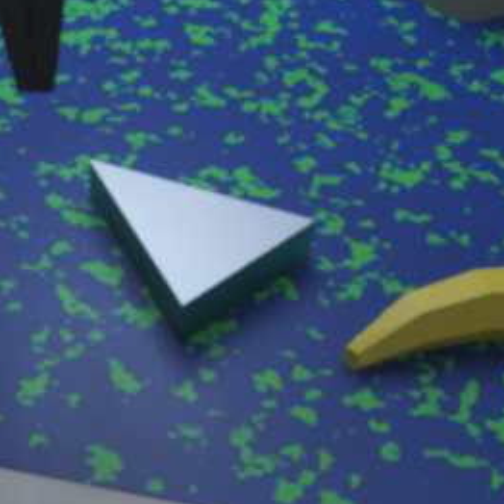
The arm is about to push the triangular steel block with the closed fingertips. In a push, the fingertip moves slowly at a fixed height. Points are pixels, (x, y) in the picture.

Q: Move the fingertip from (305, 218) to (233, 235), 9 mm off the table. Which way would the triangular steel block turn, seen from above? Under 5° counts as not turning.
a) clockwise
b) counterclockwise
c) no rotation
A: a
